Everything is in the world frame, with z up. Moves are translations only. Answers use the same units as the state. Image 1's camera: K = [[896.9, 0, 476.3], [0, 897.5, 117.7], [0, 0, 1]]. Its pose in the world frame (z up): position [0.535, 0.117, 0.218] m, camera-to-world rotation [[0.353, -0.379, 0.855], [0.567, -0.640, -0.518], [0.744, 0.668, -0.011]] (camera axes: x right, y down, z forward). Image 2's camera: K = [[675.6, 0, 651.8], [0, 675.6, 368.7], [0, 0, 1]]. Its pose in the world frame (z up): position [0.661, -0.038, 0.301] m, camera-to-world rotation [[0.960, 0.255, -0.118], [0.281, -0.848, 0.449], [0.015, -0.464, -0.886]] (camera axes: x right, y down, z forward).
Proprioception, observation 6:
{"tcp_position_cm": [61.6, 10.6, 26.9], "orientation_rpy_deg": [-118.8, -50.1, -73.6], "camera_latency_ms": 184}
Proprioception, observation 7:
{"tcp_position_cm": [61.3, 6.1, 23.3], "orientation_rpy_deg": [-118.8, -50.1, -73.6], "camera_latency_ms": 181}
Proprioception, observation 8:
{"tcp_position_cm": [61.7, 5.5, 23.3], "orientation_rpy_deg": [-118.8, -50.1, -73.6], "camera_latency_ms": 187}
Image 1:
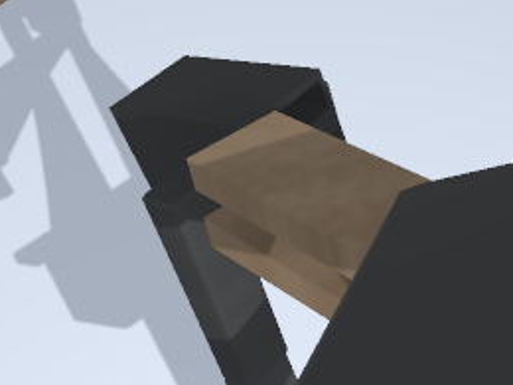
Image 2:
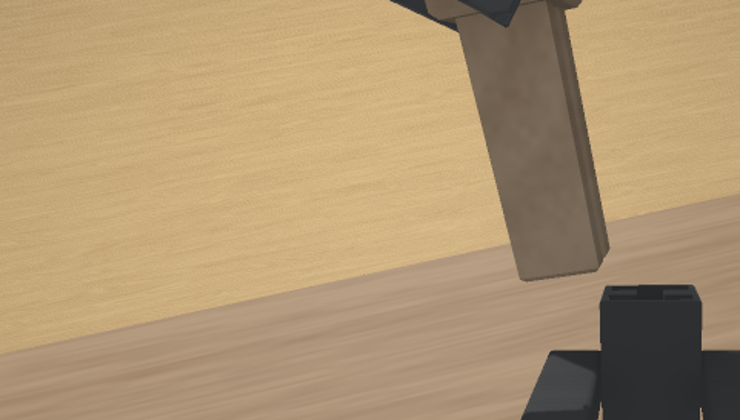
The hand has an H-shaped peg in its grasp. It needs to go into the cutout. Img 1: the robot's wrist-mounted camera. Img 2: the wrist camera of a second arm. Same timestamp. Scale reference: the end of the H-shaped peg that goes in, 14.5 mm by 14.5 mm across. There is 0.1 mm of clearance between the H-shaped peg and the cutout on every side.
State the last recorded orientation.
[-118.8, -50.1, -73.6]

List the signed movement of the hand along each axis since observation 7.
[0.4, -0.6, 0.0]

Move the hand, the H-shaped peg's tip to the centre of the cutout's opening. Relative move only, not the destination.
[1.7, -0.2, 0.2]

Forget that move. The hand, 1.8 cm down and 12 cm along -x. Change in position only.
[-12.0, 0.0, -1.8]
